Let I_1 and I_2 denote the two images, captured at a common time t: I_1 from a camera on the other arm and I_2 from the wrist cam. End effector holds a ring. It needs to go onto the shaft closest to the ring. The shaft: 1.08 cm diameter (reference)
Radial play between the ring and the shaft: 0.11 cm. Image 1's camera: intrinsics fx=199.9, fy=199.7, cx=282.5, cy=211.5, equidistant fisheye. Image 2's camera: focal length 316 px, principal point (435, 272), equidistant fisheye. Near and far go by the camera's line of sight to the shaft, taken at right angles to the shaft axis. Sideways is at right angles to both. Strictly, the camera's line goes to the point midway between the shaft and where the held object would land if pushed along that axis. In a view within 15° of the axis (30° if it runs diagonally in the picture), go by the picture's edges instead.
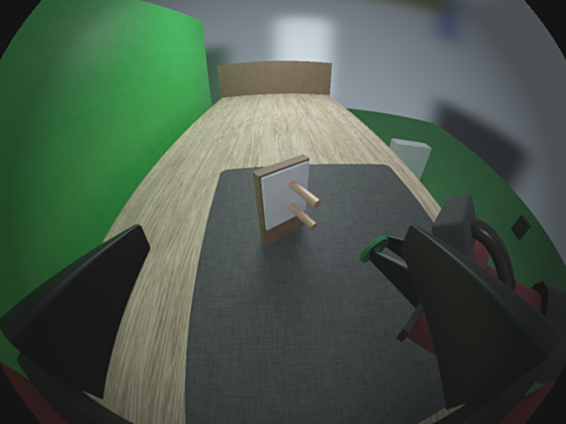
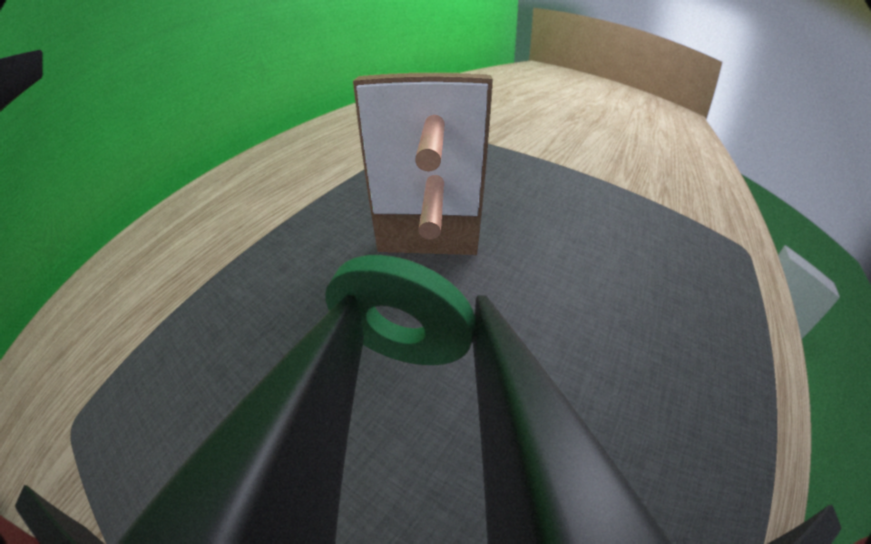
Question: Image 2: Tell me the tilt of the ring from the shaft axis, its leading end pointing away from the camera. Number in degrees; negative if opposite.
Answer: -3
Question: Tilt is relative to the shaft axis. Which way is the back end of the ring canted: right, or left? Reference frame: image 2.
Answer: It's canted left.
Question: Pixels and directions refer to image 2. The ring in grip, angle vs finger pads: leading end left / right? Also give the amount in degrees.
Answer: Right, 15°
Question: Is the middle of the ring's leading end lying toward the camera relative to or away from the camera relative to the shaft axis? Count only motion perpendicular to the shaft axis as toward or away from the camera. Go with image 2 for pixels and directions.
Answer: Toward
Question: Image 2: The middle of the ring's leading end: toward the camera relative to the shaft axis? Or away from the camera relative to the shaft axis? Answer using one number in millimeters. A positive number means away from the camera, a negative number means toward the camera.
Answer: -3.1
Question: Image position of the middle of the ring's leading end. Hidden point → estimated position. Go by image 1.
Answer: (372, 247)
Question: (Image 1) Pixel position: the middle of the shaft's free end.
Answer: (317, 204)
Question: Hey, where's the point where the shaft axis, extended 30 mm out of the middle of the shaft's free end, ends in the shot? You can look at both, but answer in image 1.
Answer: (336, 219)
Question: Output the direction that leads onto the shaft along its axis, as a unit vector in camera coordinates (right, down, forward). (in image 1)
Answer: [-0.57, -0.56, 0.60]
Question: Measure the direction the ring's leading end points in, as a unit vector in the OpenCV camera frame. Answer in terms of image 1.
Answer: [-0.39, -0.64, 0.66]
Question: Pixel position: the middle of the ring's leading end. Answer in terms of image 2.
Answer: (401, 310)
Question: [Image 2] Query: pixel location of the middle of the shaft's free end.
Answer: (428, 160)
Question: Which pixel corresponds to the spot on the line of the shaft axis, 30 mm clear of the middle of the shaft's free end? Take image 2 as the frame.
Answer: (421, 198)
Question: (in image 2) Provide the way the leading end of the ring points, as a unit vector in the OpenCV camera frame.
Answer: [0.26, -0.70, 0.66]
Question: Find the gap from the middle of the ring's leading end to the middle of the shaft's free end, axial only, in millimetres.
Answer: 79.4 mm
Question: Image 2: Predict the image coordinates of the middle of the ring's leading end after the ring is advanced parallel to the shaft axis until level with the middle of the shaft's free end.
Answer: (428, 153)
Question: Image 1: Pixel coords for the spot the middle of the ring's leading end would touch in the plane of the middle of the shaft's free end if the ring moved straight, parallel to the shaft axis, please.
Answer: (317, 202)
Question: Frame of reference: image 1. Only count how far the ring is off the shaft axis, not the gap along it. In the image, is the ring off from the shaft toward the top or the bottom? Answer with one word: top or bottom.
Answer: top
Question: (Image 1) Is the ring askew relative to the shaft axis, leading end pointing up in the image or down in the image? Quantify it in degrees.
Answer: Up, 9°
